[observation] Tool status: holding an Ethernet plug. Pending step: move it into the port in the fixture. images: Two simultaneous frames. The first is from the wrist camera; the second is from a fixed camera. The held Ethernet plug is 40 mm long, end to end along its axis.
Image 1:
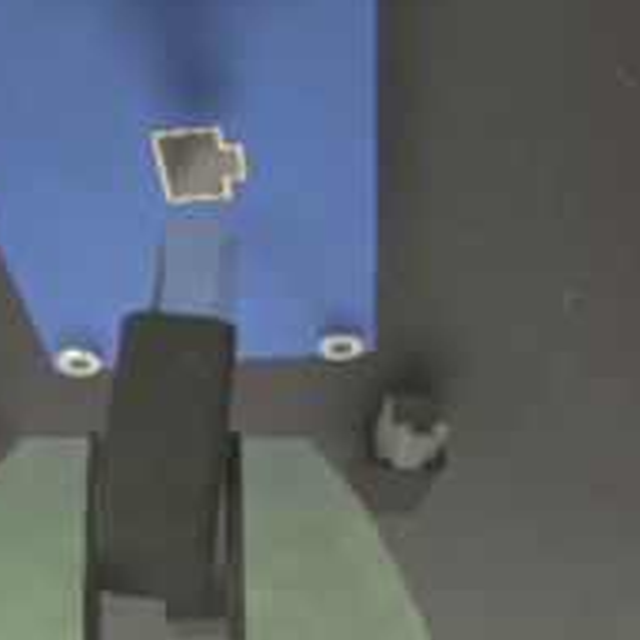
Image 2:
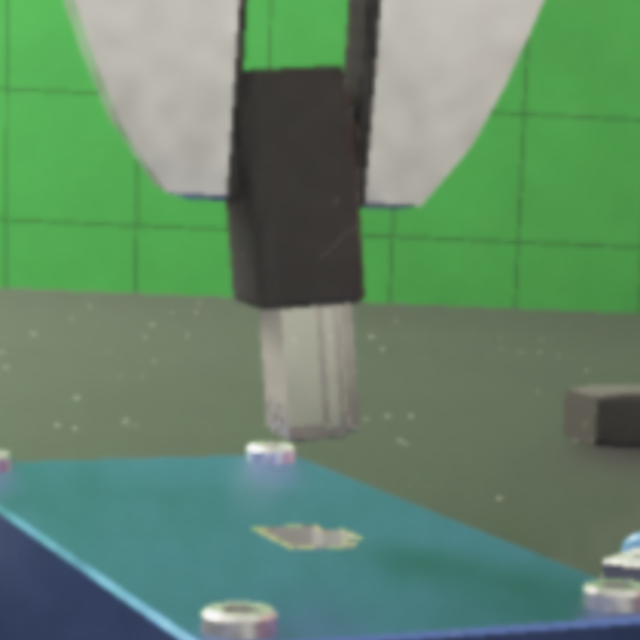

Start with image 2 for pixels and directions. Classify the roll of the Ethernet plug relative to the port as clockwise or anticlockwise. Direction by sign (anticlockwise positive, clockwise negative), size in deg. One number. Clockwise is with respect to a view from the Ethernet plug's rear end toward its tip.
-9
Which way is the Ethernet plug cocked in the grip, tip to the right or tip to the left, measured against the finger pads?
right
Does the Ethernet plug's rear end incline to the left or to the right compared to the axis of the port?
left
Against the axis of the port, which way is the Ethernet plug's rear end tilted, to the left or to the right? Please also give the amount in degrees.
left, 6°
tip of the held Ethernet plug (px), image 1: [193, 245]
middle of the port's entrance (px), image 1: [192, 165]
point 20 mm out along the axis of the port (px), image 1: [192, 301]
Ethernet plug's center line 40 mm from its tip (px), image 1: [153, 569]
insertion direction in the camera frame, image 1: [0.01, -0.92, 0.39]
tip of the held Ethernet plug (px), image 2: [307, 432]
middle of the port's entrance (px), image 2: [303, 537]
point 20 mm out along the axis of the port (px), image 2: [308, 363]
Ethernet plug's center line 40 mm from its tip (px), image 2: [282, 73]
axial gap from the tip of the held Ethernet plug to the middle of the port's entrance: 12.1 mm
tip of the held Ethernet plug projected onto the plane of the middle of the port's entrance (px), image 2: [304, 537]
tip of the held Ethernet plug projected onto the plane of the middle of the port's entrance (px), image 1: [192, 166]
